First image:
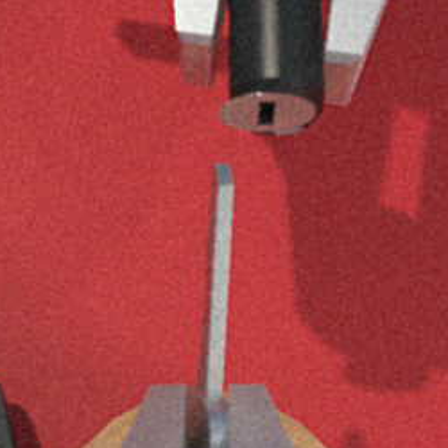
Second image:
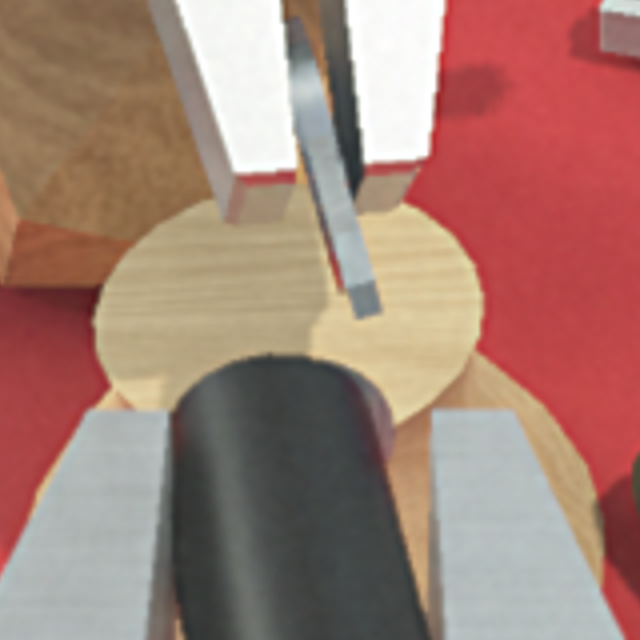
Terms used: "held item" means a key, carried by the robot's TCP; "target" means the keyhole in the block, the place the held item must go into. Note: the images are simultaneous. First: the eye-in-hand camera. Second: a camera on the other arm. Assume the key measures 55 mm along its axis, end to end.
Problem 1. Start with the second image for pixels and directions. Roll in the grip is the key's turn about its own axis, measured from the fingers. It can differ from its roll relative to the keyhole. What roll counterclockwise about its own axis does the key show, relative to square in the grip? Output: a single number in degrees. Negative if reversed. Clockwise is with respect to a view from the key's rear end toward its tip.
-11

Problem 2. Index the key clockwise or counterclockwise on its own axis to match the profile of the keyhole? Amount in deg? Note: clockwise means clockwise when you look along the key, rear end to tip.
12 deg counterclockwise

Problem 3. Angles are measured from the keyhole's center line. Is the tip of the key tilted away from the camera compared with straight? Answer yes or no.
no

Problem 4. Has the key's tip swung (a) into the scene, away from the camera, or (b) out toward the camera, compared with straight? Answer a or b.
b

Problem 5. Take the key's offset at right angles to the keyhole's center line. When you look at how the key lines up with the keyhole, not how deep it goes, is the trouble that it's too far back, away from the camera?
No

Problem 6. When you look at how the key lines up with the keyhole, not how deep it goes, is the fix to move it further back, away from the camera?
Yes
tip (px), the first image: (221, 163)
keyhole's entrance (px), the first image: (266, 113)
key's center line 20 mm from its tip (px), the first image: (213, 306)
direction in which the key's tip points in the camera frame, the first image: [0.06, -1.00, -0.01]
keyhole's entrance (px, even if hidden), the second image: (288, 444)
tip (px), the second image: (365, 300)
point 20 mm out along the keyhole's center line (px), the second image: (251, 268)
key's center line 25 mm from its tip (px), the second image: (335, 207)
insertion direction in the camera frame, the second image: [0.15, 0.48, -0.86]
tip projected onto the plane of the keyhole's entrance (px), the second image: (388, 384)
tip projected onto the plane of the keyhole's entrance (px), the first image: (220, 102)
